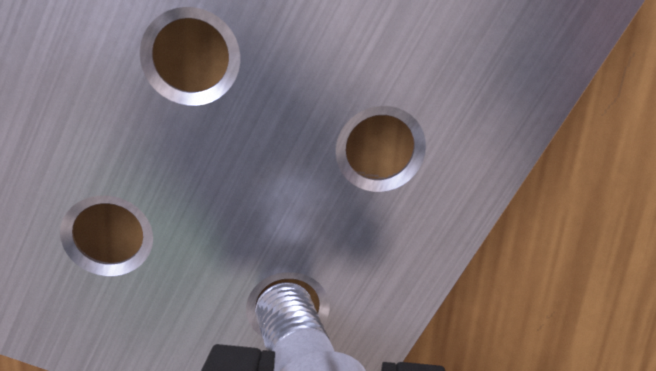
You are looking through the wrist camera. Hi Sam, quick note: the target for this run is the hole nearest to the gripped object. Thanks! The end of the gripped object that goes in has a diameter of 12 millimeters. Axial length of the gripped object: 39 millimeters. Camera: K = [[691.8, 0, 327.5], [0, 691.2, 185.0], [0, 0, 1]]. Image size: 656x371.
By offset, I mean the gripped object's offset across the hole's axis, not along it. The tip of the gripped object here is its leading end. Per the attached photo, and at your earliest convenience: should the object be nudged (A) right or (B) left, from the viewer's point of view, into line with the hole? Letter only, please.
A

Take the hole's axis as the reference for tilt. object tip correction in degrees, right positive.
10

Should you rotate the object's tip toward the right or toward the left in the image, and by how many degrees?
Toward the right, 10°

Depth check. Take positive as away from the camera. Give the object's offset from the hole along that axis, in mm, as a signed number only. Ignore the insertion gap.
-2.0

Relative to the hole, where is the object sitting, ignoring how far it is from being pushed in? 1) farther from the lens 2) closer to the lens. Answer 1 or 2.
2

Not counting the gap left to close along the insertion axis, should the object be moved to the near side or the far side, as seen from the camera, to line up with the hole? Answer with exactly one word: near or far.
far
